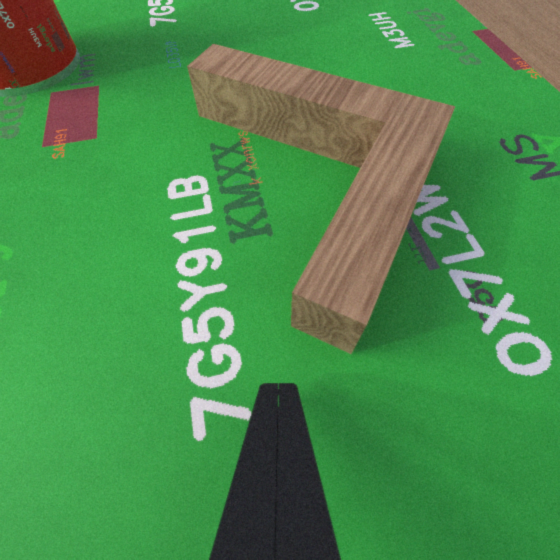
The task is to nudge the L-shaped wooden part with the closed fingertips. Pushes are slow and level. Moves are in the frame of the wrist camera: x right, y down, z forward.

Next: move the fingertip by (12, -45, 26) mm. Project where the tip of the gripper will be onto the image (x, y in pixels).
(306, 262)

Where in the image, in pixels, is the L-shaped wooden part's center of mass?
(332, 153)

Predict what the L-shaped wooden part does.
It slides along with almost no turn.
